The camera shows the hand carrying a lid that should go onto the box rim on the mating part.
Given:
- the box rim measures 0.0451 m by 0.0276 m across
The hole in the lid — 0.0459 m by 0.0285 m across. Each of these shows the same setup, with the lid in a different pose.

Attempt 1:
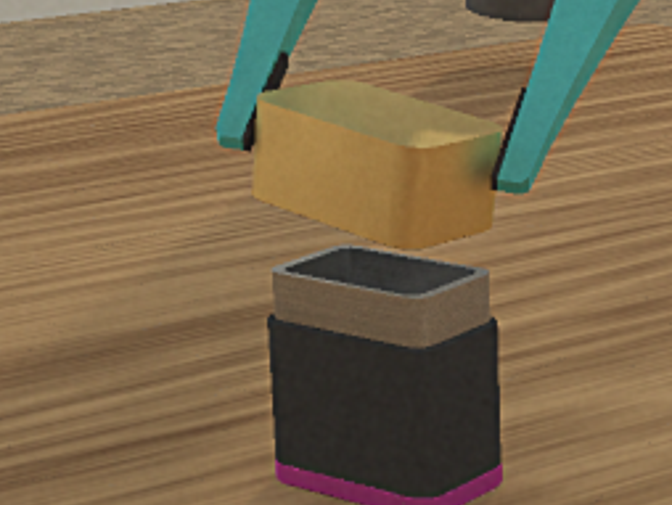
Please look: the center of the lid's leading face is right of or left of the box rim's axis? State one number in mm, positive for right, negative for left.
-1.3
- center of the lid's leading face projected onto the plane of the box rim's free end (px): (373, 273)

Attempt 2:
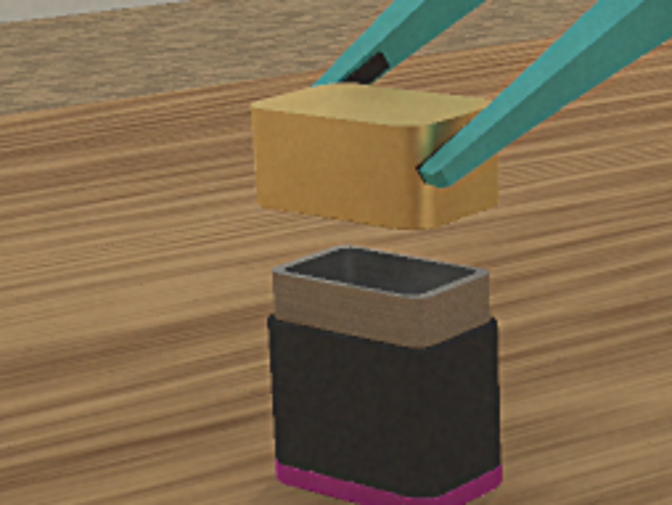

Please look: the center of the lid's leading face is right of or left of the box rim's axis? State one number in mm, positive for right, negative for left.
0.1
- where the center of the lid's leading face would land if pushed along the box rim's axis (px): (380, 270)

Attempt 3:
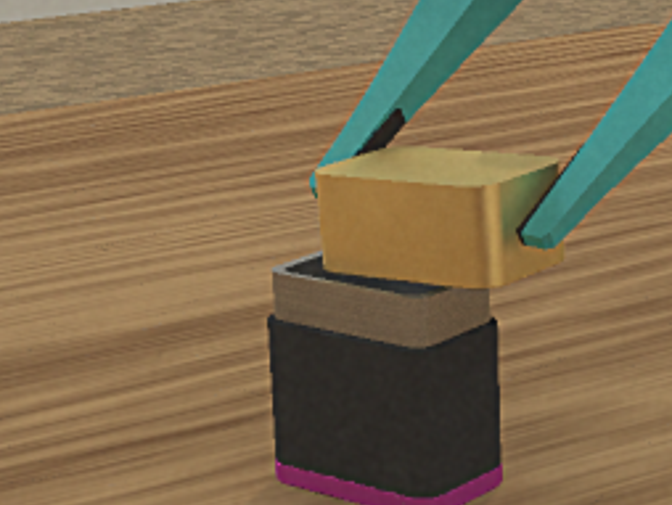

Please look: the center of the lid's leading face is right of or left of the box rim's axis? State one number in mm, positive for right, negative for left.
14.4
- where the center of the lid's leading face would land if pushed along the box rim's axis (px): (443, 270)

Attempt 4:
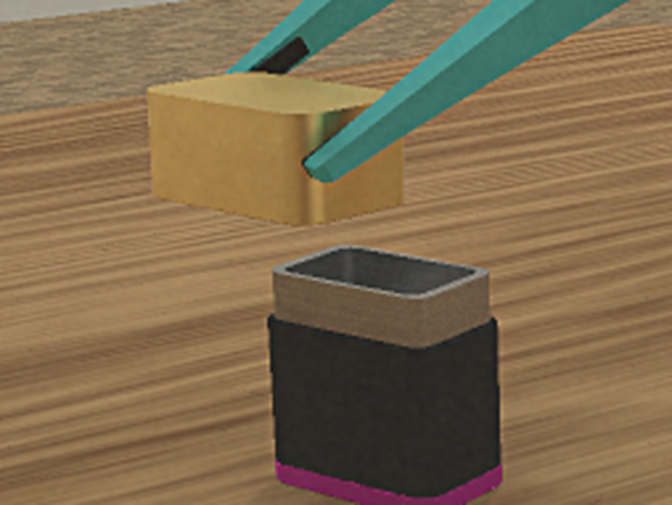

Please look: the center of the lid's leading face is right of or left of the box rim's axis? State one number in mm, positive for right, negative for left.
-21.5
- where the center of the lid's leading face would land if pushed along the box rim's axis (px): (283, 304)

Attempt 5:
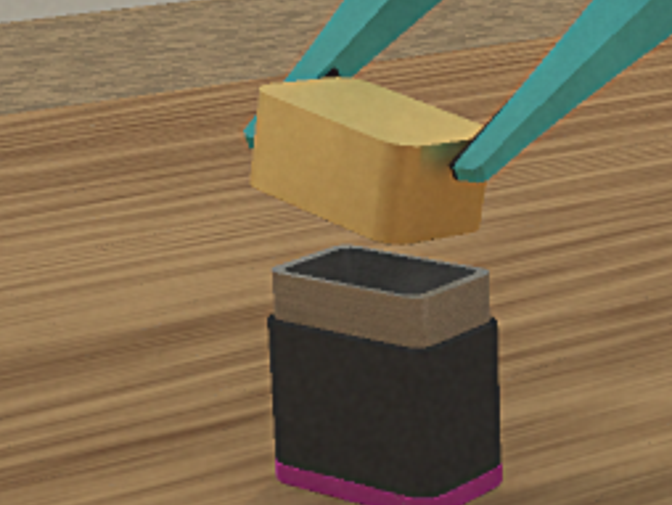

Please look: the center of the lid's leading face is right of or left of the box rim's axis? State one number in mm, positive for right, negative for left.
-3.0
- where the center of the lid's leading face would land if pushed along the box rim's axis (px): (366, 258)

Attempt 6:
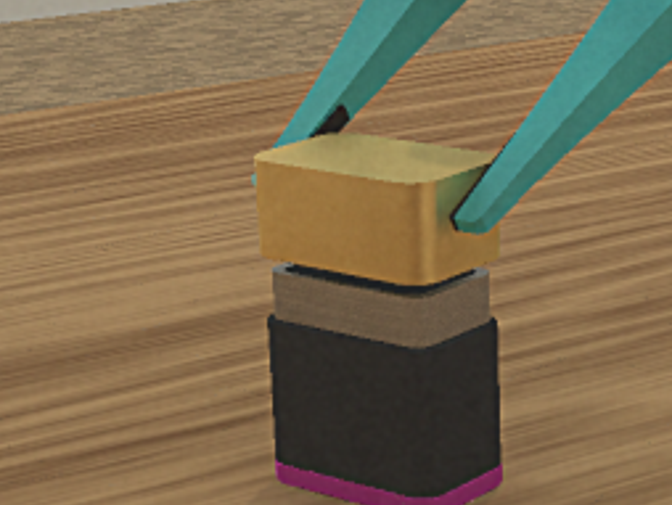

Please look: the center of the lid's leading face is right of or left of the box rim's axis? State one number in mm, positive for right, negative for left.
0.0
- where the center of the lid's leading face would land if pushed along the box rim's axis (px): (379, 270)

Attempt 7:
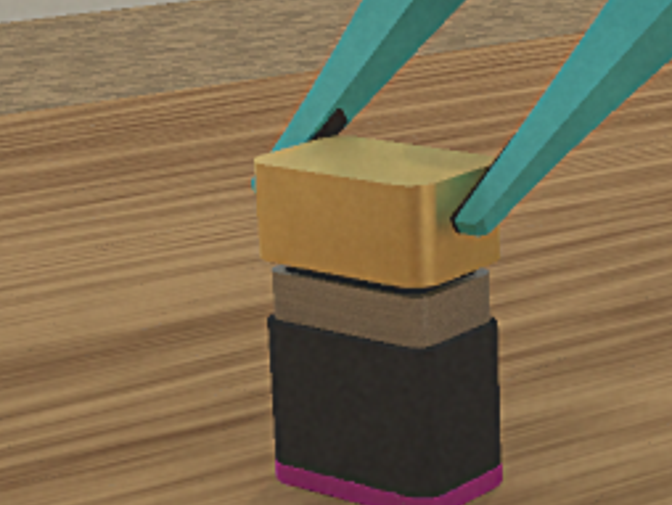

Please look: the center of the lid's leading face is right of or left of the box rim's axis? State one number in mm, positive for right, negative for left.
0.0
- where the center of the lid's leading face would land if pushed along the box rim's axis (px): (379, 270)

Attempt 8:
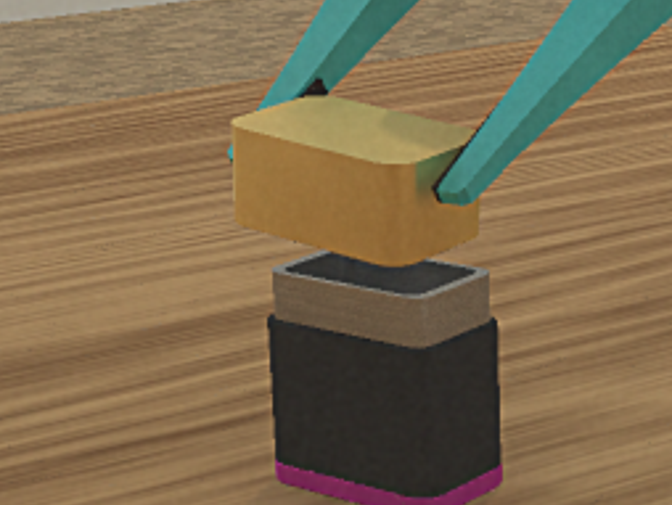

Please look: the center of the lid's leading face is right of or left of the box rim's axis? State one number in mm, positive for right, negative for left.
-4.9
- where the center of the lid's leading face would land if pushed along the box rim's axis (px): (358, 278)
